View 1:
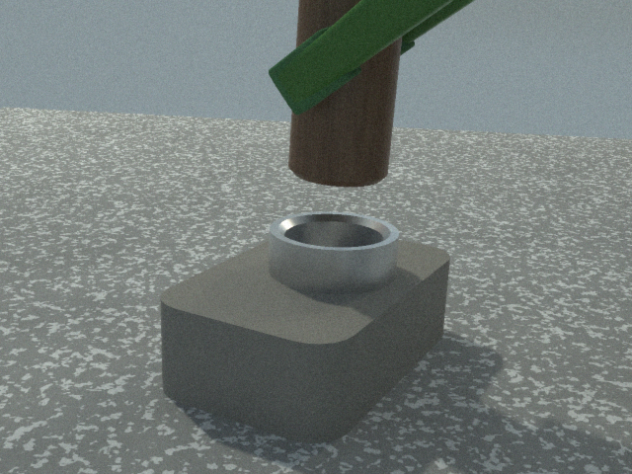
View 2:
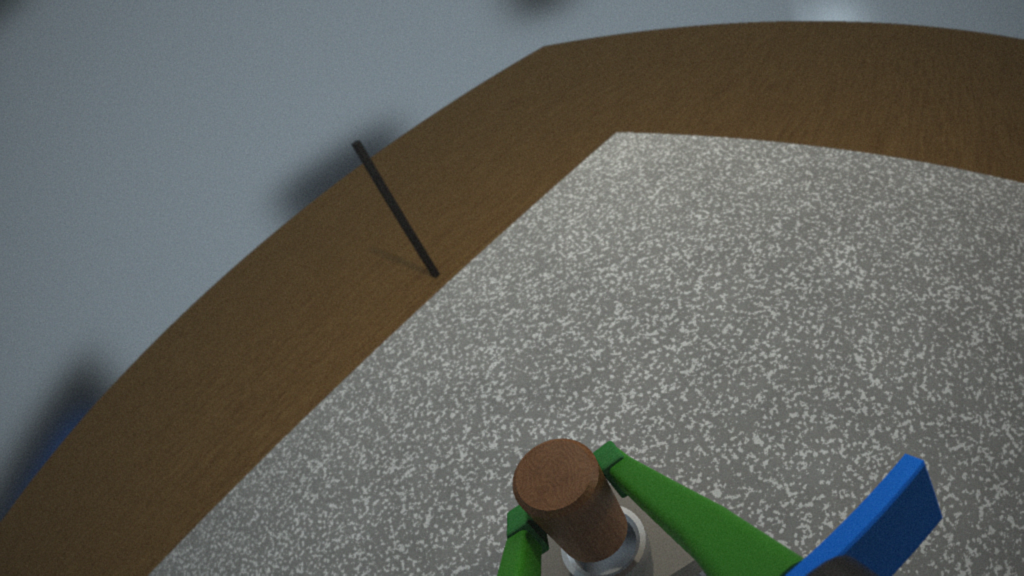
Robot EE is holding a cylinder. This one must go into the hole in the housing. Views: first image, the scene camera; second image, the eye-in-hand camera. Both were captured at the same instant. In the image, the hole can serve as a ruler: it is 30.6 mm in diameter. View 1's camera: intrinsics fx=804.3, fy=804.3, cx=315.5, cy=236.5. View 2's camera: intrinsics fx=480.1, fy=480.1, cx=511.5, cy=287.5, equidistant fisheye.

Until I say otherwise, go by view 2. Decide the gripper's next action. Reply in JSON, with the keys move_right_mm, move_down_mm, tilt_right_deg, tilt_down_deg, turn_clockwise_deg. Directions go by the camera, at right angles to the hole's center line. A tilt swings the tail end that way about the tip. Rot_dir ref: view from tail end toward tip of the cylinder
{"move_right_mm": -0.1, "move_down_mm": -0.3, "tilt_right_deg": -1, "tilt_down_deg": -2, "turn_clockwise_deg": 0}
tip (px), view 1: x=337, y=175
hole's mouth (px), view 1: x=334, y=229
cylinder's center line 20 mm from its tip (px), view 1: x=343, y=109
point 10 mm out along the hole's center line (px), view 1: x=335, y=198
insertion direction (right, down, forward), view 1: [-0.04, 0.95, 0.30]
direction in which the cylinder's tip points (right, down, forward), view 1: [-0.07, 0.95, 0.31]
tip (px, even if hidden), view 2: x=593, y=531
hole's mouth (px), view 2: x=602, y=542
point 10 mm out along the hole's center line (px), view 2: x=597, y=535
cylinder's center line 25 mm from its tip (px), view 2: x=579, y=511
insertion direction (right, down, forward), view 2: [0.38, 0.73, 0.57]
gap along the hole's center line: 17.0 mm
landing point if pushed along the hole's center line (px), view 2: x=602, y=543
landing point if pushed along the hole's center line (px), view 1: x=335, y=229
